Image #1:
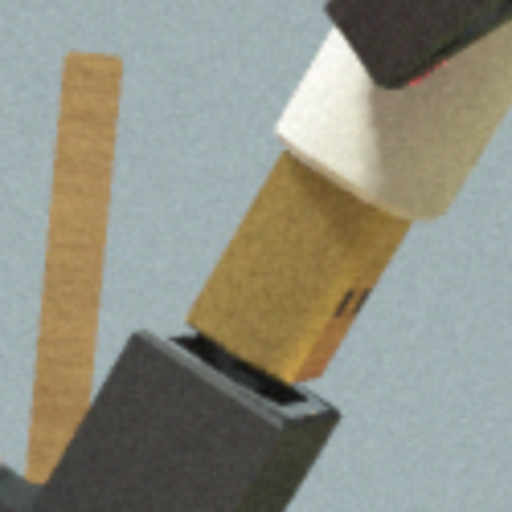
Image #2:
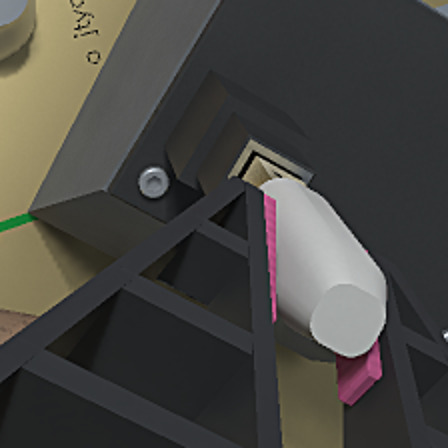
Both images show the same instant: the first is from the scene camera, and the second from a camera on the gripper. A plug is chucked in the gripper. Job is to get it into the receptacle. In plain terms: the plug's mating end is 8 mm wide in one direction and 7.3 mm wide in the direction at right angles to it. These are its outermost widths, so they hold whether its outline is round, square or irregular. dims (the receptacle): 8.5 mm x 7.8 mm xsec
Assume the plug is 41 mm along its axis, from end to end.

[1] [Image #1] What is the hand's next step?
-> It's lined up and straight, so guide it straight in.
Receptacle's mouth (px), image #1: (242, 369)
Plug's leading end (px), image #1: (253, 352)
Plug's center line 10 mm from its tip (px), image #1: (339, 207)
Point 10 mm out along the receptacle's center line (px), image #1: (327, 226)
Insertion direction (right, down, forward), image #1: [-0.46, 0.80, 0.37]
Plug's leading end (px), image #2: (266, 191)
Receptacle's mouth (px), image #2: (263, 187)
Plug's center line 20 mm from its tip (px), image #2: (299, 243)
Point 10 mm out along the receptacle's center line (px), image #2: (279, 212)
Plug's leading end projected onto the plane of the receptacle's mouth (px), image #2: (264, 188)
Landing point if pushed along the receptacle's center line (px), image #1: (243, 369)
